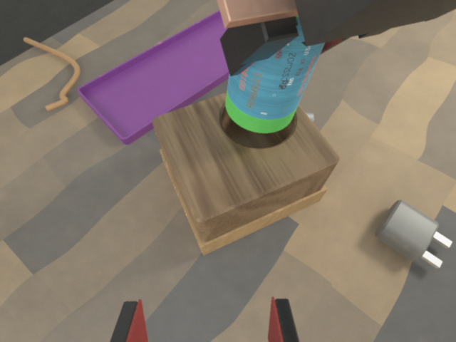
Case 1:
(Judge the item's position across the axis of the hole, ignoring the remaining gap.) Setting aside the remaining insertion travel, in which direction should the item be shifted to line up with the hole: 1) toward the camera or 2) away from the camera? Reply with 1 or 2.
2

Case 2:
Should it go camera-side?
No.

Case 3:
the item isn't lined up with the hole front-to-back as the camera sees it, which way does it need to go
back, away from the camera

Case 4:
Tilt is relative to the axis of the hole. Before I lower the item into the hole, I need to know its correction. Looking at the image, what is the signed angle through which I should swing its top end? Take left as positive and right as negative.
5.7°

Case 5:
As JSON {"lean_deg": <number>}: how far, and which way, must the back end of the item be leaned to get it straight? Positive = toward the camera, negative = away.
{"lean_deg": 3.0}

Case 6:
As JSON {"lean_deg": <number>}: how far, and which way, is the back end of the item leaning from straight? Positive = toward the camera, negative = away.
{"lean_deg": -3.0}

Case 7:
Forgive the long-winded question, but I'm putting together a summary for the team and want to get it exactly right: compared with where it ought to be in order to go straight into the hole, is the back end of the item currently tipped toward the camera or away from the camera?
Away
